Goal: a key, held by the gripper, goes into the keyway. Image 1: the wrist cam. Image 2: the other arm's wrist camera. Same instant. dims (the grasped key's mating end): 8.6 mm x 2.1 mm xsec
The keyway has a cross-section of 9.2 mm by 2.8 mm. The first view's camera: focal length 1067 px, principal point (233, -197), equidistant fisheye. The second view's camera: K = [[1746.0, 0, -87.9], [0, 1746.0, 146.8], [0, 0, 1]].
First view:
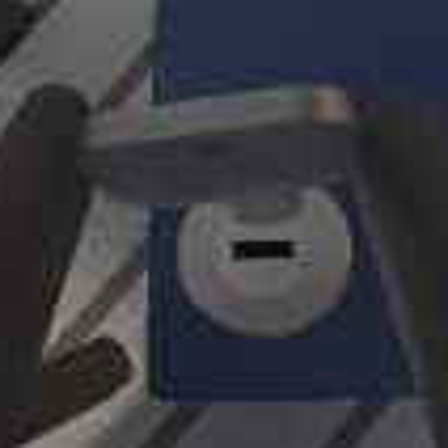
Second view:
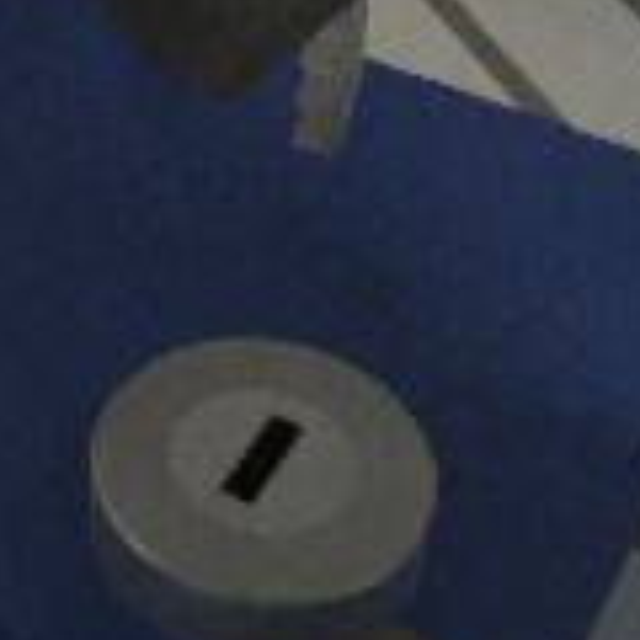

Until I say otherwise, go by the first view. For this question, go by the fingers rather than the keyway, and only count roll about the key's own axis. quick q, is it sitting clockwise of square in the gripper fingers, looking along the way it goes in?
no
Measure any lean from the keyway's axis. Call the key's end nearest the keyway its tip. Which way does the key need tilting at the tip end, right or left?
Left
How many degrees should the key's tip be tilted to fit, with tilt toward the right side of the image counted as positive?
-3.2°
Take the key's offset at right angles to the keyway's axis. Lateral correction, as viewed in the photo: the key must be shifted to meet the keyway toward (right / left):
Left
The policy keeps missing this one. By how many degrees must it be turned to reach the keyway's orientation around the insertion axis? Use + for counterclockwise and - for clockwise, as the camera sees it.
-6.0°
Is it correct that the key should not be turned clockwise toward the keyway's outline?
No
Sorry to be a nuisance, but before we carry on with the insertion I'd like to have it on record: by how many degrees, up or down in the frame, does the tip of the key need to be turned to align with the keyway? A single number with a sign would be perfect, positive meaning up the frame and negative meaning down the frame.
+1.6°
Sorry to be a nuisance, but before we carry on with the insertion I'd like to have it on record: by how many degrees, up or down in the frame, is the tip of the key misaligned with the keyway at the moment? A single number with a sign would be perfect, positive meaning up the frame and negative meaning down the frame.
-1.6°
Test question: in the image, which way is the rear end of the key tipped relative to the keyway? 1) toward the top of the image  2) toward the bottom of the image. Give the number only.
1
